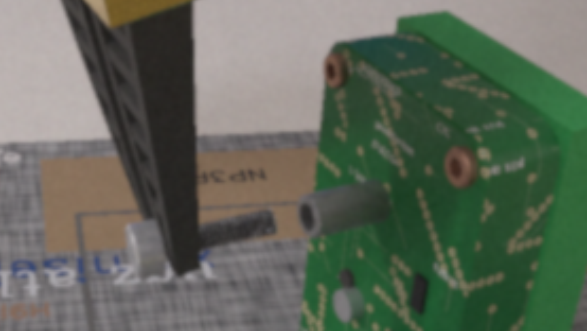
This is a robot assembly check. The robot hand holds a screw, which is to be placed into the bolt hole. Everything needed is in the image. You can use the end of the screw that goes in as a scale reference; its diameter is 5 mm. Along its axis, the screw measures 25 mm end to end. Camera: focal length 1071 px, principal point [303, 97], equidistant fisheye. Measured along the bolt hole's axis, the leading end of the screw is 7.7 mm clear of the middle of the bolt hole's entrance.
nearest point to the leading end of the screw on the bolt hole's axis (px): [268, 226]
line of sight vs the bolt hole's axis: 63°
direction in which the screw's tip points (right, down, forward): [0.94, -0.18, 0.30]
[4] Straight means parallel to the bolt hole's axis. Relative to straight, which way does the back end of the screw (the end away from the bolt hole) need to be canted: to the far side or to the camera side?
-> Camera side
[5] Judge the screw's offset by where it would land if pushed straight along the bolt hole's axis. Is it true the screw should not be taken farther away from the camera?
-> No
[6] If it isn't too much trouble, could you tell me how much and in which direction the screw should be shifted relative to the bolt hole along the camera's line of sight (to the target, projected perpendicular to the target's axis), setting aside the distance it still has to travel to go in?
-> 2.2 mm away from the camera
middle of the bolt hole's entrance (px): [307, 217]
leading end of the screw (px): [273, 221]
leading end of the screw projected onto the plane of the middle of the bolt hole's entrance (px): [311, 212]
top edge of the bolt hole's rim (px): [303, 202]
